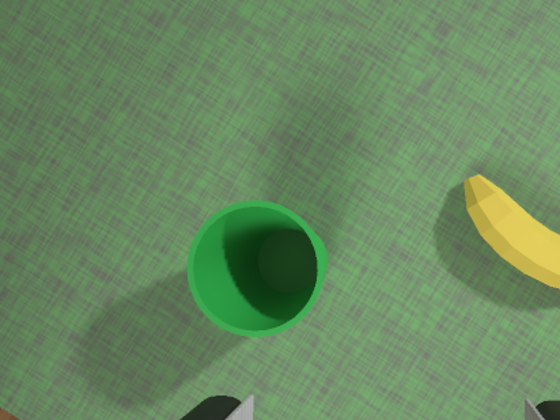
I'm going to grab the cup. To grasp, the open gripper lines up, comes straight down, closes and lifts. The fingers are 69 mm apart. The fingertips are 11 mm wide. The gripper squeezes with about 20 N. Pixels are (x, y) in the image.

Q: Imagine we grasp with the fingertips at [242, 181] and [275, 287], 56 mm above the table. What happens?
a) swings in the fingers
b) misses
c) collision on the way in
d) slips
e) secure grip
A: e
